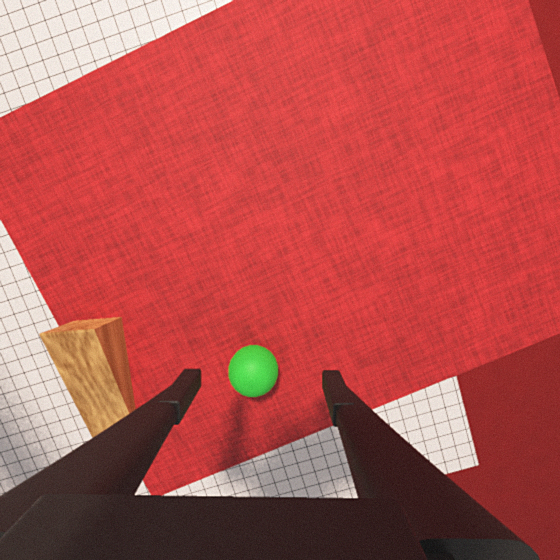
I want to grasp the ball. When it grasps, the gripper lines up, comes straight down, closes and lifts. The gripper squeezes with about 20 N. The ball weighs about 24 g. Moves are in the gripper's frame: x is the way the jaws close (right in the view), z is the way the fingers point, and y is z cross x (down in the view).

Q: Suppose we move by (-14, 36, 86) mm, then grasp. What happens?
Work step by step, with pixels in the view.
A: Open fingertips: (214, 372) and (290, 372)
Their height above the table: 26 mm
Way in: clear.
The fingers overlap it by 17 mm from their tips.
Width at the pads: 40 mm
Once gripped, the pads press on it about 10° from head-on.
Weight: about 24 g
Center of mass: (253, 370), 1 mm horizontally from the middle of where it's gripped
The pads can hold that.
Answer: It's held firmly, and lifts cleanly.

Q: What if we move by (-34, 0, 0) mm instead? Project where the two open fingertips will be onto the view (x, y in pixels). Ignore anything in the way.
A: (138, 376) and (258, 378)

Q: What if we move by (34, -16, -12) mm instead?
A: (264, 357) and (396, 359)
